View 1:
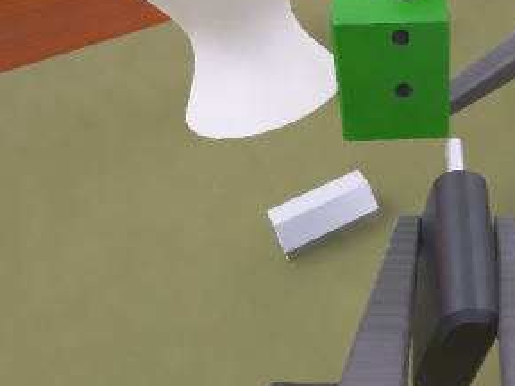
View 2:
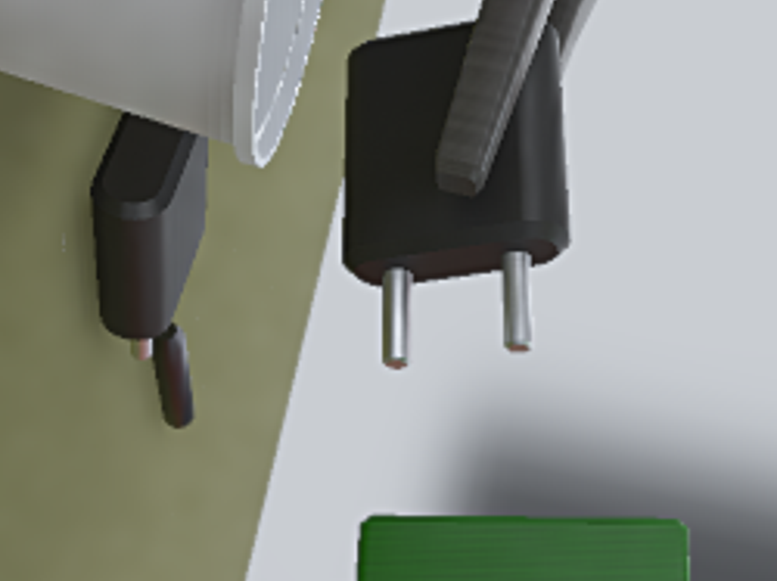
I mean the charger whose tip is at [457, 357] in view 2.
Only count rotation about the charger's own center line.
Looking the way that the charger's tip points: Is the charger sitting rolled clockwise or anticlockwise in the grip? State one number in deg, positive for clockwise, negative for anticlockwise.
14
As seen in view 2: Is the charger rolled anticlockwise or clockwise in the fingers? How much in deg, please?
14° anticlockwise
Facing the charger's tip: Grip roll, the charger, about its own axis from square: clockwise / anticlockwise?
Anticlockwise
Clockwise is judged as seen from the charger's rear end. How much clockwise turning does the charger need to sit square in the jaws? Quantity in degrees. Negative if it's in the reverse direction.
-14
